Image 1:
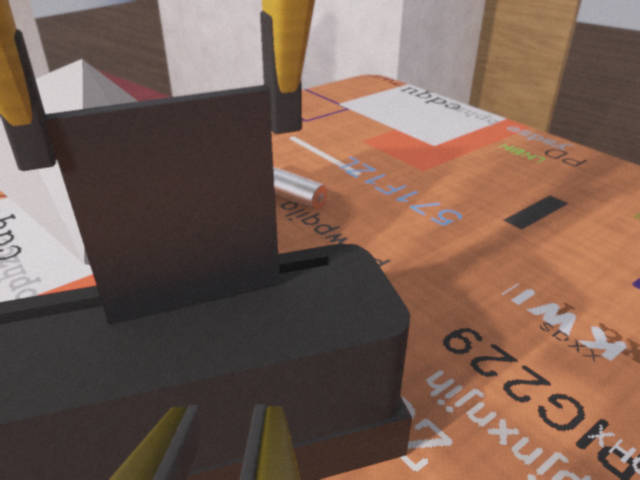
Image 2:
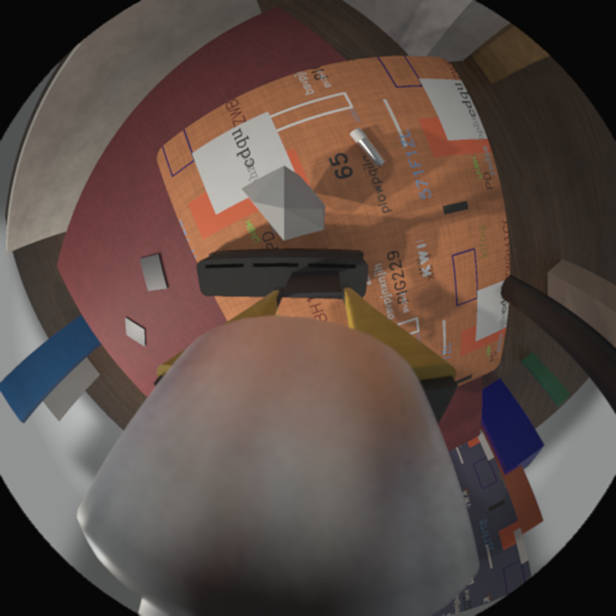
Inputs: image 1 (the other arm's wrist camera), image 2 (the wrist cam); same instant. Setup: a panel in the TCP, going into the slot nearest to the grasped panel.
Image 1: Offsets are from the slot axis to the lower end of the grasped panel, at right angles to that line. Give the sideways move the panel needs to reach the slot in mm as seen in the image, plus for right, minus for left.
+15.9 mm
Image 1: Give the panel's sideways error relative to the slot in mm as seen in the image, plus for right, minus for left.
-15.9 mm
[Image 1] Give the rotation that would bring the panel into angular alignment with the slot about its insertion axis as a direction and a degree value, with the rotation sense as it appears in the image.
clockwise 3.9 deg
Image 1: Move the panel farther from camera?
Yes
